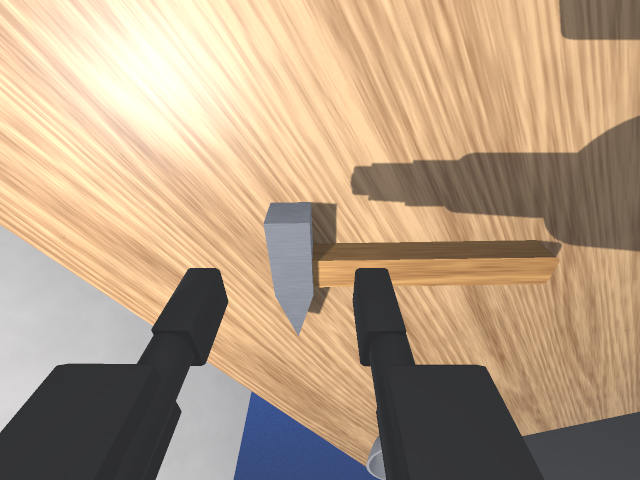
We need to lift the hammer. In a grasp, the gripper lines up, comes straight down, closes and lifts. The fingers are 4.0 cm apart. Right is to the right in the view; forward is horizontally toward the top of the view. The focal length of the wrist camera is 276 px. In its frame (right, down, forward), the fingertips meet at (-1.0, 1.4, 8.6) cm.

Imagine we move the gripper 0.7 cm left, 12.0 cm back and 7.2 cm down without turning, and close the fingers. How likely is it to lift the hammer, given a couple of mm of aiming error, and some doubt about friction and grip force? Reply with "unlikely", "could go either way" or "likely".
unlikely

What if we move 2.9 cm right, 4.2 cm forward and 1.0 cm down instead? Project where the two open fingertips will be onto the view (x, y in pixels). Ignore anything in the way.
(319, 140) and (477, 140)
